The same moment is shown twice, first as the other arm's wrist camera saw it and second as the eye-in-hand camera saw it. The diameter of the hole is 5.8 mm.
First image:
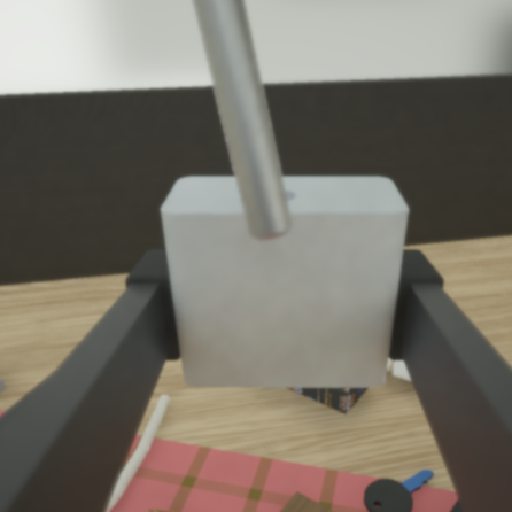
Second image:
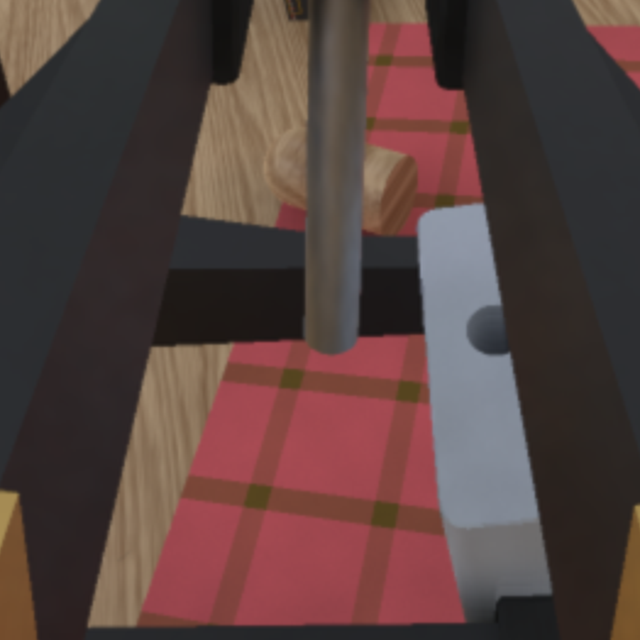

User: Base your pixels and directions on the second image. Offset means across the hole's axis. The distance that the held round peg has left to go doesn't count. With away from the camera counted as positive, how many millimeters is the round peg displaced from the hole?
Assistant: 2.4 mm
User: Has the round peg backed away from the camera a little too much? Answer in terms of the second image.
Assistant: Yes
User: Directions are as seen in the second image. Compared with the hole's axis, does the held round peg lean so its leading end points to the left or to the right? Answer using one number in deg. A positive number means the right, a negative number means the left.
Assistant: -12
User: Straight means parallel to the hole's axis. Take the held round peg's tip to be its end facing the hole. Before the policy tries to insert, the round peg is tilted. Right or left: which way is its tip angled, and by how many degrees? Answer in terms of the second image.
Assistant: Left, 12 degrees
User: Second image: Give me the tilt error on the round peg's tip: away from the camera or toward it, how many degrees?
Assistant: Toward the camera, 11°
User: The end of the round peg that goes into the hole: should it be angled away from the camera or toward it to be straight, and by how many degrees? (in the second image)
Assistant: Away from the camera, 11°
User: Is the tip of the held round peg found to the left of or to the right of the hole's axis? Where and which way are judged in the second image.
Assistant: Left
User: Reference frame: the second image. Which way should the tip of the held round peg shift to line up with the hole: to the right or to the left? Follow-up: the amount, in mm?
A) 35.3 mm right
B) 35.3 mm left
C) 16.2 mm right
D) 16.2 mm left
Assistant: C
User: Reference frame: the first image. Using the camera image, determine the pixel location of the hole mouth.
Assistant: (276, 195)
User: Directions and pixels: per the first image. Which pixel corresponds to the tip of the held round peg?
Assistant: (272, 235)
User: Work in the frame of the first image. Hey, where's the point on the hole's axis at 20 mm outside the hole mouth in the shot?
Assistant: (275, 46)
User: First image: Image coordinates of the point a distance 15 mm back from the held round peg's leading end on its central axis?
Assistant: (242, 105)
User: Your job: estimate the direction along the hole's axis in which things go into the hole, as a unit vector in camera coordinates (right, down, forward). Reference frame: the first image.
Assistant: [0.00, 0.86, 0.52]
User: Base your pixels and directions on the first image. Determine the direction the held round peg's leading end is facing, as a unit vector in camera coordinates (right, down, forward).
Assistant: [0.21, 0.92, 0.34]
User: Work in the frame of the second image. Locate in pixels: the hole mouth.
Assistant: (495, 329)
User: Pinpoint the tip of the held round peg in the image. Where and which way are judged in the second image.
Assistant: (331, 340)
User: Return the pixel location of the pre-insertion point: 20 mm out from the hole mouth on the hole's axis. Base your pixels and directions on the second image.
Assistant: (475, 192)
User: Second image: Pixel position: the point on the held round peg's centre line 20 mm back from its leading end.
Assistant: (335, 172)
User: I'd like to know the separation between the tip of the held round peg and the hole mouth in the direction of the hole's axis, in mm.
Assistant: 0.7
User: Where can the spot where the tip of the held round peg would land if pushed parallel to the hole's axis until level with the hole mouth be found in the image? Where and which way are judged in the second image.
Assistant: (332, 344)
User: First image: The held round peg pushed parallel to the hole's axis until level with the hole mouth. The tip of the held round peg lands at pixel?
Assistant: (272, 240)
